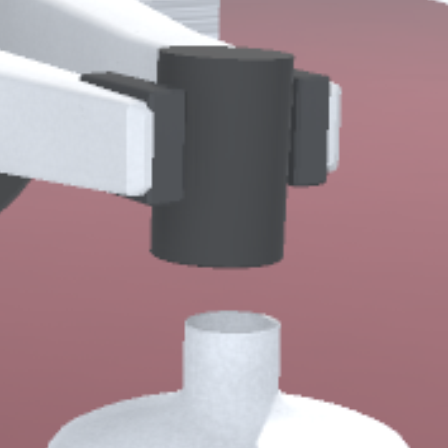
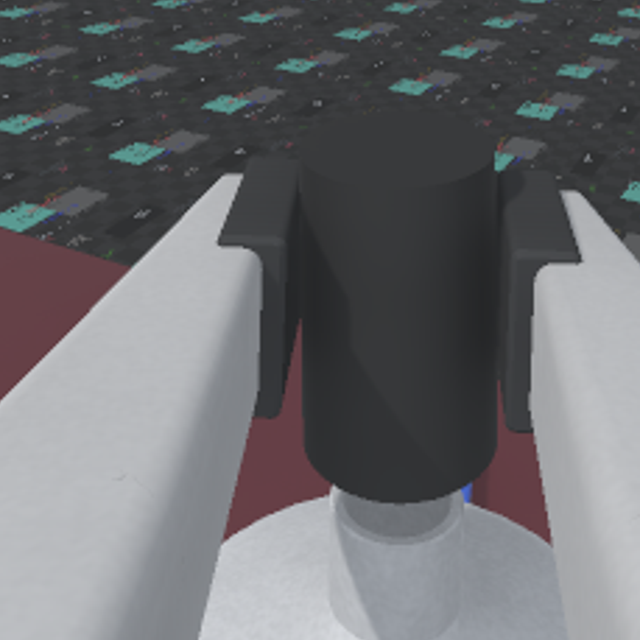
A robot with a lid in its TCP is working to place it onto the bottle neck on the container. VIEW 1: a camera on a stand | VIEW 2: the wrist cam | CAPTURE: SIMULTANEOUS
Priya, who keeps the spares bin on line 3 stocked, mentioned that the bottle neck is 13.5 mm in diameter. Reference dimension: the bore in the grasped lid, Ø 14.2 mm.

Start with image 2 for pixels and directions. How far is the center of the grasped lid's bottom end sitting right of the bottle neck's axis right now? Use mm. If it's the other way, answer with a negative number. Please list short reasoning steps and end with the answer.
Bottom at [400, 435], bottle neck at [397, 496]
Gap along the axis ≈ 8.8 mm
Pushed straight on, it lands at [398, 524]
Its miss has a component of 1.6 px right
Scale that way ≈ 10.15 px/mm
Offset = 1.6 / 10.15 = 0.2 mm
Answer: 0.2
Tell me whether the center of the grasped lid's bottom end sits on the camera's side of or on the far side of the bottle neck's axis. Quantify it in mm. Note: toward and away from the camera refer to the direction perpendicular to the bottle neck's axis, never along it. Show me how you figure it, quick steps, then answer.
Image 2: bottom at [400, 435], bottle neck at [397, 496]
Image 1: bottom at [216, 255], bottle neck at [232, 321]
Let g be the gap along the axis, d the offset away from image 2's camera, and s the offset to the right in image 2
s ≈ 0.2 mm
In image 2 it looks 4.8 mm out along the axis: 0.81 g + 0.59 d = 4.8
In image 1 it looks 9.2 mm out along the axis: 0.97 g - 0.19 d - 0.15 s = 9.2
Solving: g = 8.8 mm, d = -3.9 mm
Answer: camera's side, 3.9 mm
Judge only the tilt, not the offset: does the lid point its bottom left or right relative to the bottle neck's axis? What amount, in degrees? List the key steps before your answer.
Bottom at [400, 435]
20 mm back along its center line: [397, 231]
If it were straight, that would be at [405, 231]
The difference has a component of 7.8 px left
At about 10.42 px/mm, that's 7.8 / 10.42 = 0.7 mm
Its top leans asin(0.7 / 20) = 2° that way, so its bottom points right
Answer: right, 2°
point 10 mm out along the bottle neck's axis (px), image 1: [233, 251]
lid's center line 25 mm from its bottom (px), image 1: [224, 76]
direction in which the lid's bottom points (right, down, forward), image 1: [-0.05, 0.98, 0.21]
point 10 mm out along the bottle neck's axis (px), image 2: [399, 398]
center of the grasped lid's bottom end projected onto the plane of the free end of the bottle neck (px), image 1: [215, 316]
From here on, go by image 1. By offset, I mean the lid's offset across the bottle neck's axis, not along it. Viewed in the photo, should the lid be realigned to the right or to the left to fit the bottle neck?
Right
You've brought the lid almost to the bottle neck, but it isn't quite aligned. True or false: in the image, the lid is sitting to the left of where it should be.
True
